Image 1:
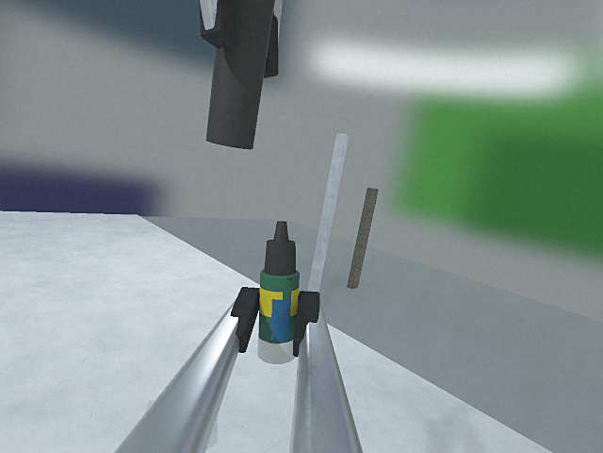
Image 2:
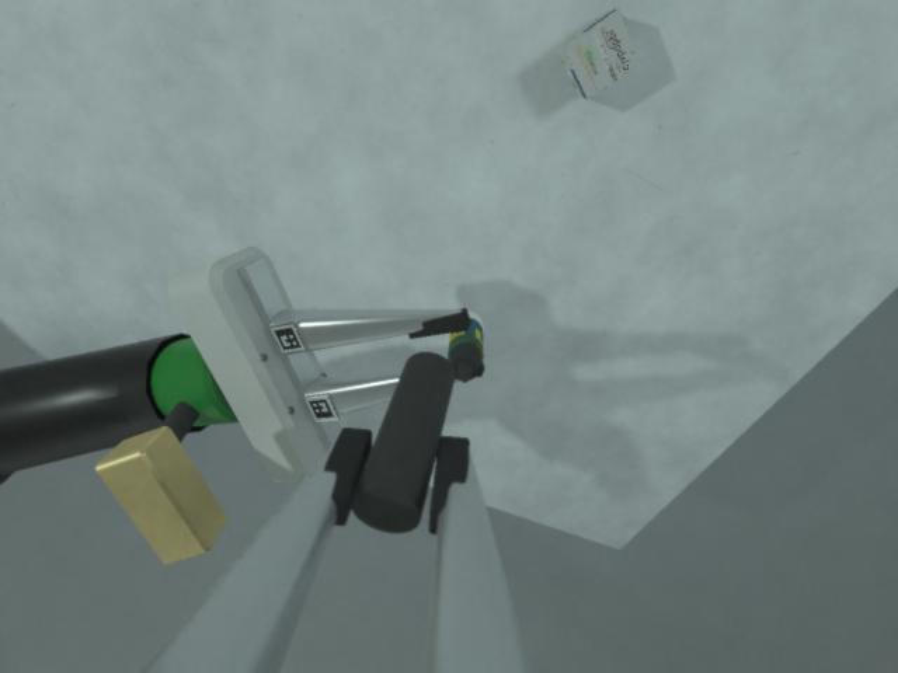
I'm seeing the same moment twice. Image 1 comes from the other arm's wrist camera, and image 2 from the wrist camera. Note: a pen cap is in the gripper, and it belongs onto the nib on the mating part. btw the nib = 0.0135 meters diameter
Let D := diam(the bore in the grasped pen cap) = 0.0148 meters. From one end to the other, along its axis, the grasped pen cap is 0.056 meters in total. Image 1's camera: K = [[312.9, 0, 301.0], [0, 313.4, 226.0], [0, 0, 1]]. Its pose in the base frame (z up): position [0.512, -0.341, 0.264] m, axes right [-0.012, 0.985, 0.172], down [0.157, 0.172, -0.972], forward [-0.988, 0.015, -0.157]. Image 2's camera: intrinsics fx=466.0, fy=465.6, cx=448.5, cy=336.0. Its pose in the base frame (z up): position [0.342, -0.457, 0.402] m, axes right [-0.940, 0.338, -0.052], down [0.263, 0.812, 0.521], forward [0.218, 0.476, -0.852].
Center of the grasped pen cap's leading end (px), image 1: (229, 144)
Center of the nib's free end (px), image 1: (281, 221)
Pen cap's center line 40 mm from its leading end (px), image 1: (244, 30)
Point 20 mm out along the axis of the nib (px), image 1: (283, 172)
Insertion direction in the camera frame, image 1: [-0.04, 0.99, 0.11]
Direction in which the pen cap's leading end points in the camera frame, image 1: [-0.19, 0.94, 0.29]
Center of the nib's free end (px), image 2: (464, 378)
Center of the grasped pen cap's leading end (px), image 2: (429, 372)
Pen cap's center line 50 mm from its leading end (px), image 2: (391, 493)
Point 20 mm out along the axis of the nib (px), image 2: (463, 403)
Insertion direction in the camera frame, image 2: [0.05, -0.40, 0.92]
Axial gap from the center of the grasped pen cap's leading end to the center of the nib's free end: 29.7 mm
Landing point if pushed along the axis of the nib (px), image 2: (436, 337)
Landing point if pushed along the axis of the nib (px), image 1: (228, 220)
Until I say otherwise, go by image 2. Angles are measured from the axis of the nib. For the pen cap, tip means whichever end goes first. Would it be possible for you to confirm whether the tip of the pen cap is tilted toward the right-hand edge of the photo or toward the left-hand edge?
It is tilted toward the right-hand edge.
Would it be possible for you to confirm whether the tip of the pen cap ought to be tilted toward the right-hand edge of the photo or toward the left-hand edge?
It ought to be tilted toward the left-hand edge.
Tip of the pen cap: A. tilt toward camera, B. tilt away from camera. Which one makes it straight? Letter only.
B
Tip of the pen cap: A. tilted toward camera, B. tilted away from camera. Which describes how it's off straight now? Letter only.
A
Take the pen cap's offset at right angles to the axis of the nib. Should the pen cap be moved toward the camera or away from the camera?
away from the camera
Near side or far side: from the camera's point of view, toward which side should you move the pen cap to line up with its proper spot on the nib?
Far side
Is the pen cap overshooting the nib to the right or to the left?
left
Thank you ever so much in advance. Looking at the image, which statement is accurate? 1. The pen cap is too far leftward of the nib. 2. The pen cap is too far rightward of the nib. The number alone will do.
1
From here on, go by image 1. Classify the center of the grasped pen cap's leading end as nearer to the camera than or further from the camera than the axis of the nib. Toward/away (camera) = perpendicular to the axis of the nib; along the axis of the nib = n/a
Nearer
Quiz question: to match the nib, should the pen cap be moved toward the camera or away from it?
Away from it
